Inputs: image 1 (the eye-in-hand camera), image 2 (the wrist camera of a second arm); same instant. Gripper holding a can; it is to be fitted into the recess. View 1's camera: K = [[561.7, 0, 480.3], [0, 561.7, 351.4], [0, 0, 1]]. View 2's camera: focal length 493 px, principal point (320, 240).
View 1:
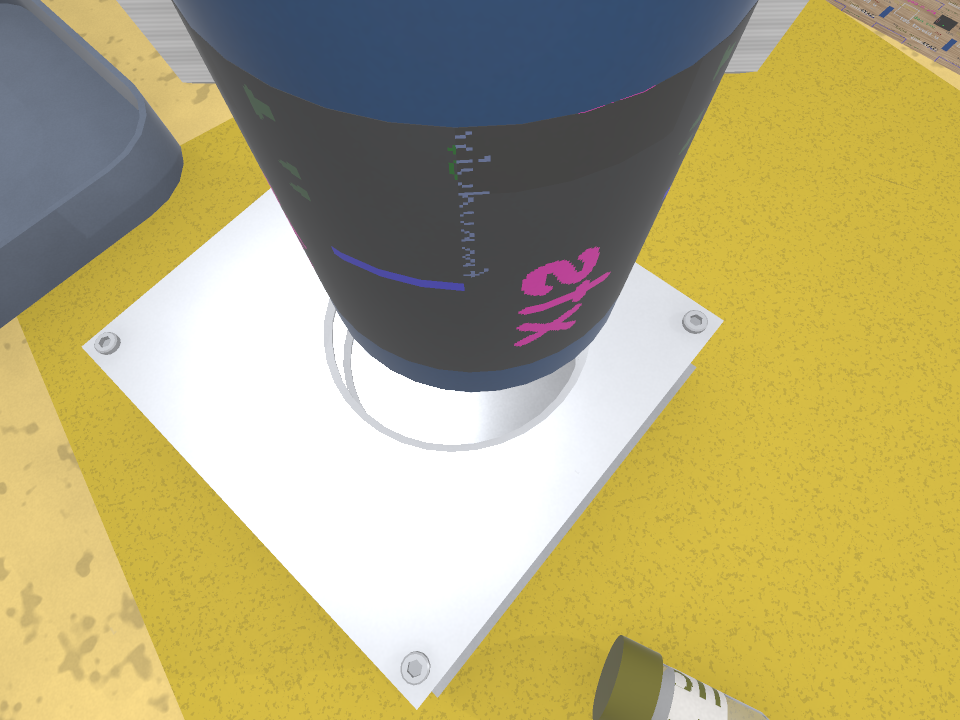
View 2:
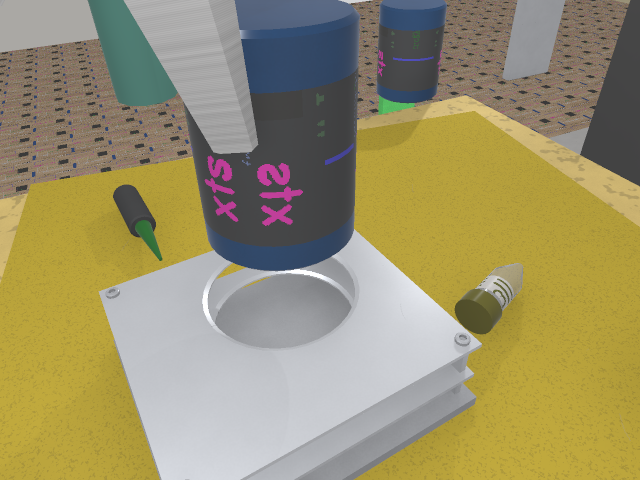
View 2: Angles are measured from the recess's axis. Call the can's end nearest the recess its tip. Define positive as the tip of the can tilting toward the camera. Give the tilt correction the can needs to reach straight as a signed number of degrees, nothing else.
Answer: -3

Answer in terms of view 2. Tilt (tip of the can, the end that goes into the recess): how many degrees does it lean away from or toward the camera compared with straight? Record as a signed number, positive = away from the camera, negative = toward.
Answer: -3°

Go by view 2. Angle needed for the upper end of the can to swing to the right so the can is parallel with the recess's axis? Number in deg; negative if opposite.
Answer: -1

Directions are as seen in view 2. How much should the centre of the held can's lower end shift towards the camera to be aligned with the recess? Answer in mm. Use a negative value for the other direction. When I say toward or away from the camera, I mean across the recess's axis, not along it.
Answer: 6

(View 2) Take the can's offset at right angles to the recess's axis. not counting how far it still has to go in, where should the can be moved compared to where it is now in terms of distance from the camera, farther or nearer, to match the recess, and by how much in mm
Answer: nearer, 6 mm
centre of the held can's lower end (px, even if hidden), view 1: (474, 257)
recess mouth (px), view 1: (456, 318)
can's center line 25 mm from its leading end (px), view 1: (473, 182)
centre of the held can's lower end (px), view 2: (281, 228)
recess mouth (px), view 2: (281, 289)
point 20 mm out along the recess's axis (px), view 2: (277, 256)
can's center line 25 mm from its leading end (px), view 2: (277, 177)
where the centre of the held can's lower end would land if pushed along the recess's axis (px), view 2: (286, 279)
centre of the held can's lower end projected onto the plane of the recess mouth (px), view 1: (481, 317)
